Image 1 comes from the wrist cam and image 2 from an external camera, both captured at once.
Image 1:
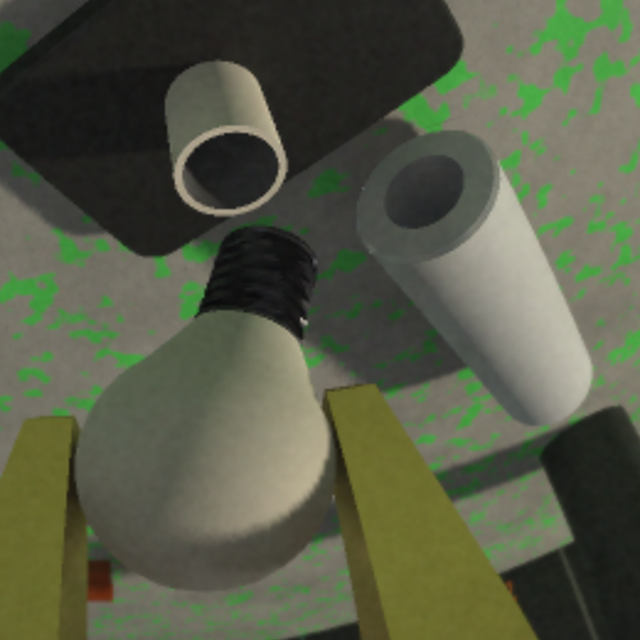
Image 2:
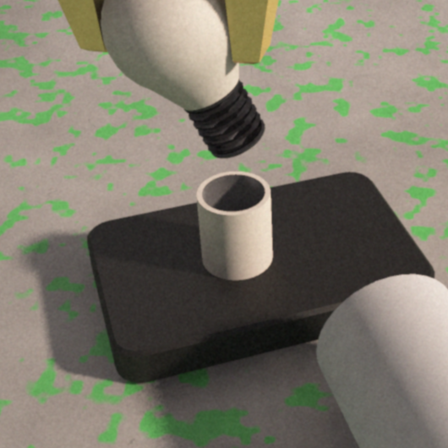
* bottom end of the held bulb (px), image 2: (238, 139)
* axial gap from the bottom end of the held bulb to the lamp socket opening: 16.5 mm
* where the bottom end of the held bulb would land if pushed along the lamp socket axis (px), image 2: (241, 199)
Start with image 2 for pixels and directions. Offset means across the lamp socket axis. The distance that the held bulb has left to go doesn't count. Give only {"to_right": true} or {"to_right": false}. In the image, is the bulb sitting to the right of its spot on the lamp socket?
{"to_right": true}
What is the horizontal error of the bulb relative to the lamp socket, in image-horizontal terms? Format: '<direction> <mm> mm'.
right 1.8 mm
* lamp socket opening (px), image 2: (233, 192)
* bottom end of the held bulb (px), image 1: (269, 256)
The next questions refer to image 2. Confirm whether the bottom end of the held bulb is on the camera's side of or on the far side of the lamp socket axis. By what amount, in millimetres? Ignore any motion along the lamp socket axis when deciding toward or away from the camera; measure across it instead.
2.9 mm to the camera's side
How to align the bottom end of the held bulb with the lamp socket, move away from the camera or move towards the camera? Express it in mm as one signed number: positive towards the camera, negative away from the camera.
-2.9
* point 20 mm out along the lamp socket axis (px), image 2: (229, 119)
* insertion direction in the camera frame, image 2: [0.02, 0.82, 0.58]
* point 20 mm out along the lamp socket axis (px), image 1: (254, 267)
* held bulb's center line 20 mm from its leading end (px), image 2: (196, 67)
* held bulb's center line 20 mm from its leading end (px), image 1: (232, 384)
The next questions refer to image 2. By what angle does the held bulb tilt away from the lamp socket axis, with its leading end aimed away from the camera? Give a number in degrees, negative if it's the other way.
-2
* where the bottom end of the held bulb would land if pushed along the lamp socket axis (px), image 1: (248, 181)
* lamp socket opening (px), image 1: (231, 172)
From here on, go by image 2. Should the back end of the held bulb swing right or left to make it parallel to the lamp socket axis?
right
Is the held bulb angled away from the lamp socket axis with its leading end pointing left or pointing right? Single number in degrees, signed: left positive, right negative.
-24
